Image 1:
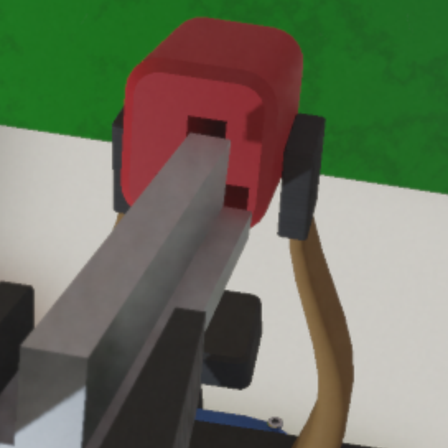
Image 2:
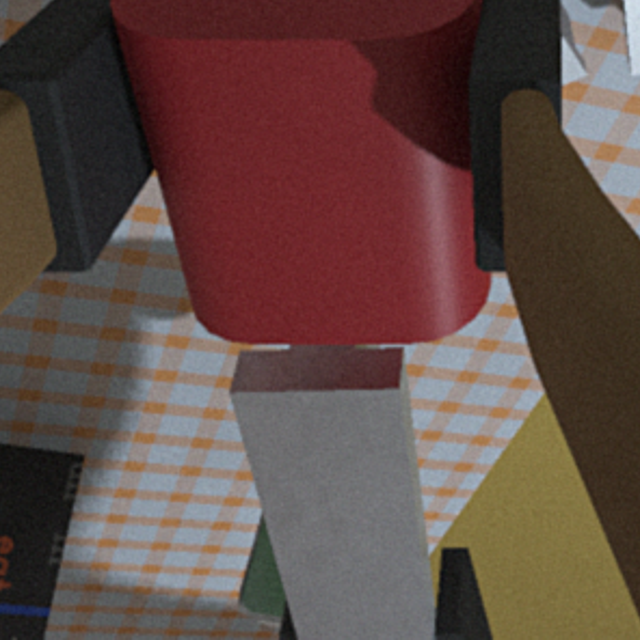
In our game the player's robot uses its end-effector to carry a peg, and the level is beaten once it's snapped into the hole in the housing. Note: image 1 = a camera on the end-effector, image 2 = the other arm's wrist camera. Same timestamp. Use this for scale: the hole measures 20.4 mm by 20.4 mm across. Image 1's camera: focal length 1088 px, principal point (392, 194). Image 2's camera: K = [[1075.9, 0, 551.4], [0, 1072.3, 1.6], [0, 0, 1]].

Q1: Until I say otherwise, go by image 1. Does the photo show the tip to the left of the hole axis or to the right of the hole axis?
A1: right

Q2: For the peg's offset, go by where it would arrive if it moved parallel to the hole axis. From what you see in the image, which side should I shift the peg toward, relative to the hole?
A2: The left
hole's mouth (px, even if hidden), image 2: (339, 246)

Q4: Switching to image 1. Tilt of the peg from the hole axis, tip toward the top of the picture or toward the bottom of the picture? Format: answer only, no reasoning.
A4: down

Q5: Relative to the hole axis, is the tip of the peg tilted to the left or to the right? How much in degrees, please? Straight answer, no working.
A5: 0.5° left

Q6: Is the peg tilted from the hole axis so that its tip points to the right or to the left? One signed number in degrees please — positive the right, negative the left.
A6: -0.5
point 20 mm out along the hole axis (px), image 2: (356, 357)
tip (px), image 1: (205, 183)
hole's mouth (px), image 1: (203, 163)
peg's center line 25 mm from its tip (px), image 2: (347, 436)

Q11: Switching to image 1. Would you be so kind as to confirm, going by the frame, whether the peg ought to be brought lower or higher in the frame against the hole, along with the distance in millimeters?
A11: Lower, 1.2 mm

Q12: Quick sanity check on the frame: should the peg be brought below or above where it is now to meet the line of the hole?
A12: Below
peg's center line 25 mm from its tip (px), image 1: (175, 229)
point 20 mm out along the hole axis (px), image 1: (181, 198)
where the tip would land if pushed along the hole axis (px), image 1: (220, 158)
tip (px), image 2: (326, 321)
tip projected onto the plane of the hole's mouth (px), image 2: (312, 235)

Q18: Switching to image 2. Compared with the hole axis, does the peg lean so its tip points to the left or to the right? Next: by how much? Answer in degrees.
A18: 0.4° left
